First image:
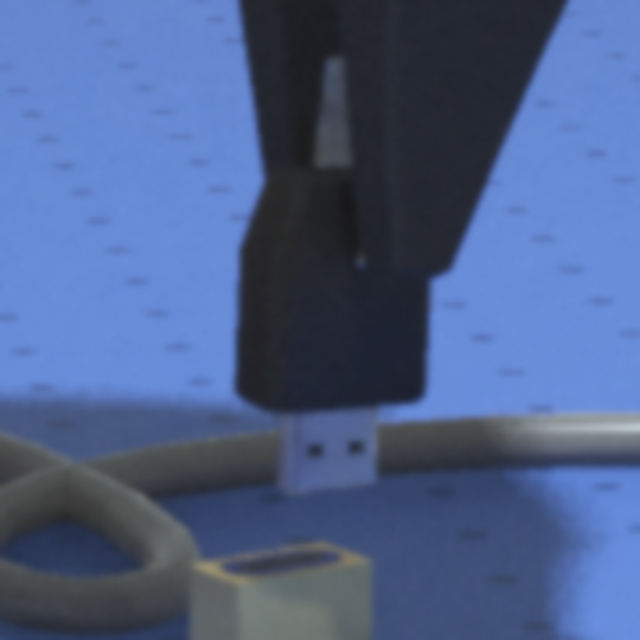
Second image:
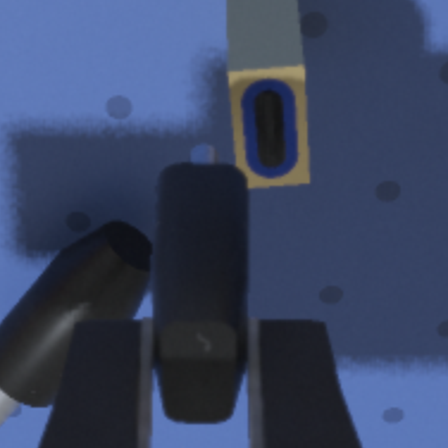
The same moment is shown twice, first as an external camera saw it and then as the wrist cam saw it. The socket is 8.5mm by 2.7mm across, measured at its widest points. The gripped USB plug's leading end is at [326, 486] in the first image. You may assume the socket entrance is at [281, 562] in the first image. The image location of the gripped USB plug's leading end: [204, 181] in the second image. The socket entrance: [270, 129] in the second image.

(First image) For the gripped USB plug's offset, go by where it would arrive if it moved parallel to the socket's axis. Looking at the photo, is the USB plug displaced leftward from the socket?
No
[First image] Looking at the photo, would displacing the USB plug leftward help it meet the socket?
Yes
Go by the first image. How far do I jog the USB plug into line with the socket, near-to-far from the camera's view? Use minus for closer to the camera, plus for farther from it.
+5.2 mm
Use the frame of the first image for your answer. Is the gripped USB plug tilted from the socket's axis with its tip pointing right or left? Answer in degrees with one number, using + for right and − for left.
-2
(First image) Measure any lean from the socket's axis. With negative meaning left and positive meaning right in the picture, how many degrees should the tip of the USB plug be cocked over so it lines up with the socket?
2°
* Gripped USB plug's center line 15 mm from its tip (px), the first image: [334, 299]
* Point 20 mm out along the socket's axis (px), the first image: [280, 317]
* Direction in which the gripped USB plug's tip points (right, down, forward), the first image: [-0.07, 0.95, 0.29]
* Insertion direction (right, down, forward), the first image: [-0.02, 0.95, 0.30]
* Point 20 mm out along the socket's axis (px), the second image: [279, 259]
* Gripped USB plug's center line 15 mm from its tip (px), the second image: [200, 290]
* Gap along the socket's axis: 7.6 mm
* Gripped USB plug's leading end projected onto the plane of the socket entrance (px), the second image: [203, 135]
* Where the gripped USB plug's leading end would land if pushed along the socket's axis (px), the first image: [326, 579]
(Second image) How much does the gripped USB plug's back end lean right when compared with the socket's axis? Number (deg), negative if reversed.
-1
